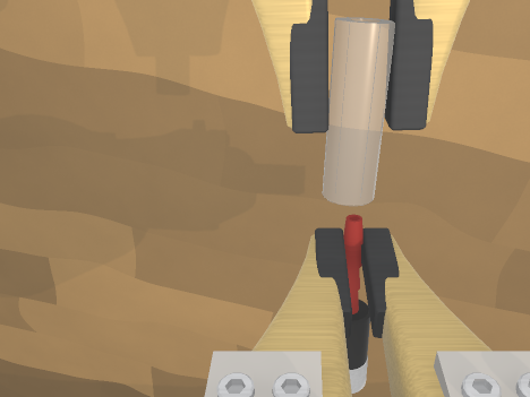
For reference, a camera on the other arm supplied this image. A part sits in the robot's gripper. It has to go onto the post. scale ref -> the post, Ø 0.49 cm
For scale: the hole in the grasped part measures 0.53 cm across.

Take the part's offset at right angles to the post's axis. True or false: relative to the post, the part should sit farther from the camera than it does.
True

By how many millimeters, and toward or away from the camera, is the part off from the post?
12.3 mm toward the camera.

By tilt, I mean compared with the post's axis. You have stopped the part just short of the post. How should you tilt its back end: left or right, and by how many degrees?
Left, 3°

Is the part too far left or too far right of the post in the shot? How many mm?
Left, 1.6 mm

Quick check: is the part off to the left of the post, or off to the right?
It's off to the left.
